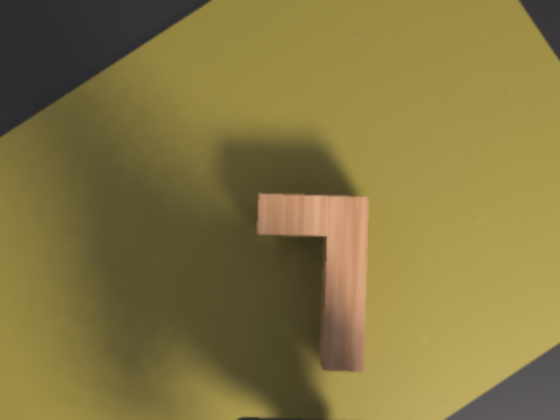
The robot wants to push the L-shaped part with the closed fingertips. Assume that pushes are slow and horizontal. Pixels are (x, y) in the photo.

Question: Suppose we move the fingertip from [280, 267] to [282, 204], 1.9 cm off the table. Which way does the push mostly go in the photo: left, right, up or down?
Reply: up

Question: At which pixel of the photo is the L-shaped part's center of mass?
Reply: [328, 263]

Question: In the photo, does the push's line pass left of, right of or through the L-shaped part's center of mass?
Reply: Left of it

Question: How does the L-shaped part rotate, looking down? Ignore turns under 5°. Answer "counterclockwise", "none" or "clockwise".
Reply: clockwise
